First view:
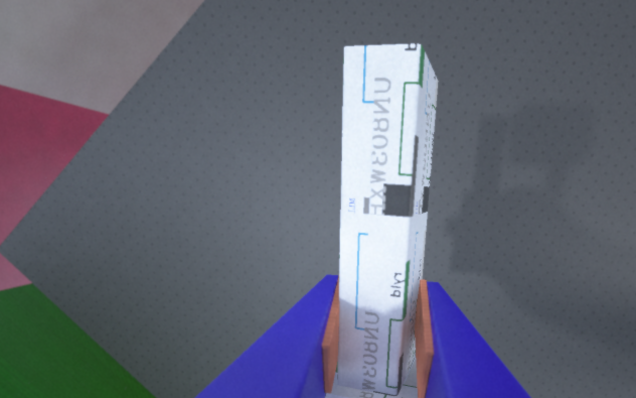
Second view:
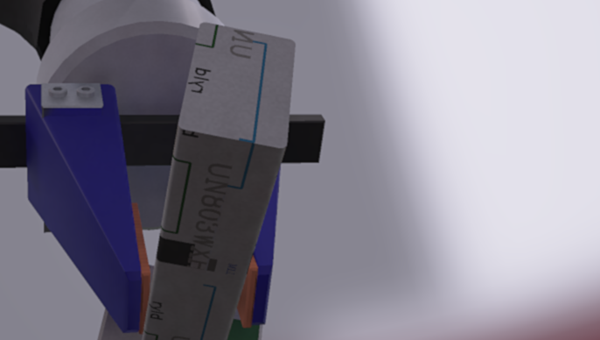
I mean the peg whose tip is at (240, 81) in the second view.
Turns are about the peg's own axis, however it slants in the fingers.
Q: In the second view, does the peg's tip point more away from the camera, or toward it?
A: toward
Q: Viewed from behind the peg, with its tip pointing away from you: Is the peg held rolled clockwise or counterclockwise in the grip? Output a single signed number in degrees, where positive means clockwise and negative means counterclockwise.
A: -15
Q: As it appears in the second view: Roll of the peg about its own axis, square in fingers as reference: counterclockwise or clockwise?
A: clockwise
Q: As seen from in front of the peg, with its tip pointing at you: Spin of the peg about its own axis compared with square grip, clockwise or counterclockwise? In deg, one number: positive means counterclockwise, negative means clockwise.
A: -15
